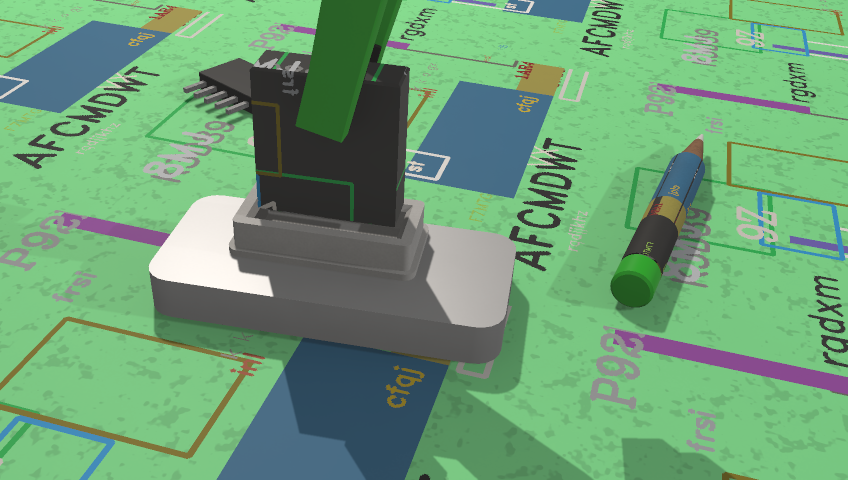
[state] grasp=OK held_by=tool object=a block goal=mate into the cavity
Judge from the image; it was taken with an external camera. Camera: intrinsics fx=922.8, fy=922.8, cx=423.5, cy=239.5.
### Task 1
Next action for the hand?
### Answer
It's lined up and straight, so push it straight in.
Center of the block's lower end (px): (331, 207)
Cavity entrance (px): (330, 211)
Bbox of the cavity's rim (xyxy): [252, 188, 406, 234]
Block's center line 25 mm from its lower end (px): (331, 144)
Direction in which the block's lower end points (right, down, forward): [-0.05, 0.82, 0.56]
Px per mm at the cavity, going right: 2.8
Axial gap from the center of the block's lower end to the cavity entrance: 1 mm
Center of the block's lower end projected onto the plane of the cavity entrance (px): (331, 211)
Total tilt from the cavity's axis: 0°
